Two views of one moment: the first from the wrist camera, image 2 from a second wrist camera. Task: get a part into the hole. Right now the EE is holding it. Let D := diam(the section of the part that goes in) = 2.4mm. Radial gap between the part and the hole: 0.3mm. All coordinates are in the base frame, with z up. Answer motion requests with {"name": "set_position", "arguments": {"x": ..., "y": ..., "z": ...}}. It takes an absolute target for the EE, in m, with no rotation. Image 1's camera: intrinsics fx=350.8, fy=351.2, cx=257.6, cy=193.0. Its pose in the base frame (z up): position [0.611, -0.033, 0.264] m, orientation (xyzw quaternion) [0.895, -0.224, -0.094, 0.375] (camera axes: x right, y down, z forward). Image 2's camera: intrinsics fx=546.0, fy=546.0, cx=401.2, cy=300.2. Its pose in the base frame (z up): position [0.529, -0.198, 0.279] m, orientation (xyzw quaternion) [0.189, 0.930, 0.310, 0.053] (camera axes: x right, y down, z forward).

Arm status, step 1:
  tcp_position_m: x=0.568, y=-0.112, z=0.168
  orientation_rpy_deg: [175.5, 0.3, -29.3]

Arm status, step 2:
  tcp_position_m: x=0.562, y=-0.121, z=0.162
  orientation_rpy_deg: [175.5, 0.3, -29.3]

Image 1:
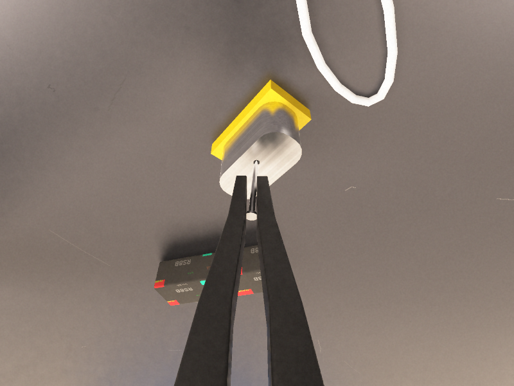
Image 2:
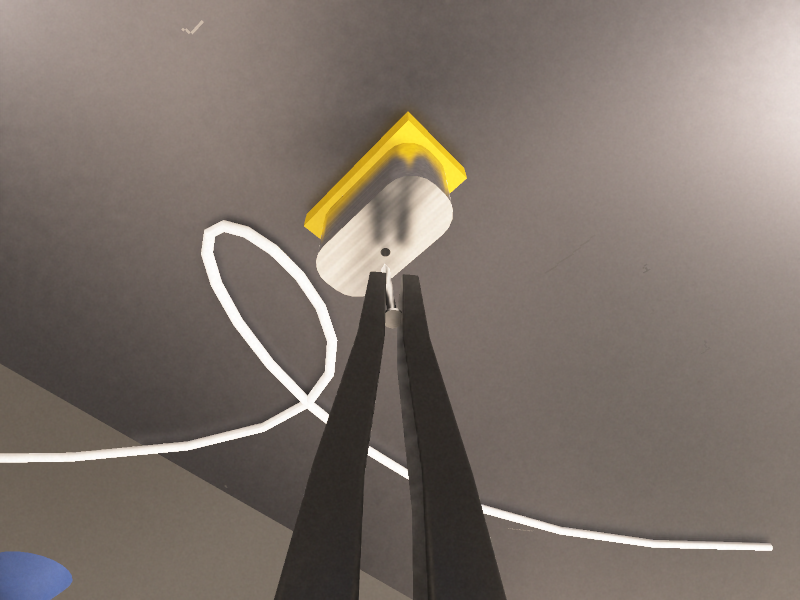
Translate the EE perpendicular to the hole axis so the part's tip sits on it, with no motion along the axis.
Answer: {"name": "set_position", "arguments": {"x": 0.561, "y": -0.123, "z": 0.162}}

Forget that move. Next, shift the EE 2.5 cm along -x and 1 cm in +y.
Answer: {"name": "set_position", "arguments": {"x": 0.537, "y": -0.111, "z": 0.162}}

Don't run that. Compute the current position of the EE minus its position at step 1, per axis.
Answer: x=-0.006, y=-0.009, z=-0.006
